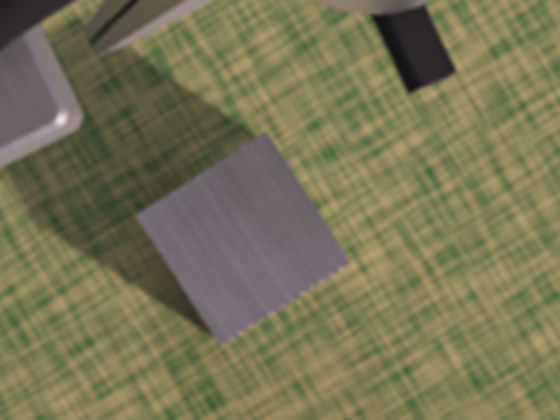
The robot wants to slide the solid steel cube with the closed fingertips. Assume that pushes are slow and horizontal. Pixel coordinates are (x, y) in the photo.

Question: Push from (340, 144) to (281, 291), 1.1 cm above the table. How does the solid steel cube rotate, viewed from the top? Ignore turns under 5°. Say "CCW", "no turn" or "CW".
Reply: CW
